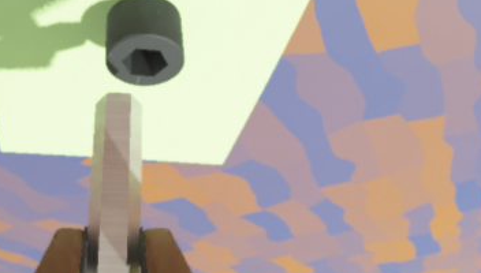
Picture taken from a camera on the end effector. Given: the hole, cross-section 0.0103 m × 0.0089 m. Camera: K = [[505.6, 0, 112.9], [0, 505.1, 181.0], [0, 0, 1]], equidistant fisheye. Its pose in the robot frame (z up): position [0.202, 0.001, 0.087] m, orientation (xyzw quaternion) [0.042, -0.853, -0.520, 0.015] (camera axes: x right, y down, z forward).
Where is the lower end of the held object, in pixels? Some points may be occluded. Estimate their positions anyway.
(118, 101)
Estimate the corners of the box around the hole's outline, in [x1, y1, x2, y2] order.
[122, 48, 167, 76]
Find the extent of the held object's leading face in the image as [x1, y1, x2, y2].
[99, 92, 138, 111]
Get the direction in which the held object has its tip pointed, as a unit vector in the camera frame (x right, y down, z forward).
[0.04, -0.92, 0.38]
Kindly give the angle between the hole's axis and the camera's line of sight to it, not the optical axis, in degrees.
49°
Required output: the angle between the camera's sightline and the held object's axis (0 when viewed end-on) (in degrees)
58°
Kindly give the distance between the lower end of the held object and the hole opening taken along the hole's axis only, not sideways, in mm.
9.3 mm
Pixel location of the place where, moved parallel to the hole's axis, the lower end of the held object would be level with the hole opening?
(119, 67)
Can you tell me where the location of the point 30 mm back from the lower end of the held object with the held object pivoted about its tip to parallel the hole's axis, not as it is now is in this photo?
(116, 237)
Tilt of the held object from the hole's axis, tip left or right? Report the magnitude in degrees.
right, 1°
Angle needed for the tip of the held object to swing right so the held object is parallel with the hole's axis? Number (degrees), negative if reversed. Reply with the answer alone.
-1
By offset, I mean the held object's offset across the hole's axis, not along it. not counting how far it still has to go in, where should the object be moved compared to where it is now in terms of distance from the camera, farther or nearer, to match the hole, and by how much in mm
nearer, 1.6 mm
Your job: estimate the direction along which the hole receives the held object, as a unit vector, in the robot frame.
[0.00, 0.00, -1.00]
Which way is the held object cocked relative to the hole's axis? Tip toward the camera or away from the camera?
toward
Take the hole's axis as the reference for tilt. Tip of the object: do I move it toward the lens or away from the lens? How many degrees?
Away from the lens, 5°
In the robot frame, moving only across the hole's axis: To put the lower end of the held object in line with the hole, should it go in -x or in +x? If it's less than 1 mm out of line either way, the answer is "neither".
-x
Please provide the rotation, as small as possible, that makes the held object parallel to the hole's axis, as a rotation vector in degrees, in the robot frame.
[5, -1, 0]
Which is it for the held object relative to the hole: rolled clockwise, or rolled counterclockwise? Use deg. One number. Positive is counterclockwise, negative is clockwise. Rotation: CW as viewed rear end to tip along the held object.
+5
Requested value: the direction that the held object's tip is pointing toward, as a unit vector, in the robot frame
[-0.01, -0.08, -1.00]
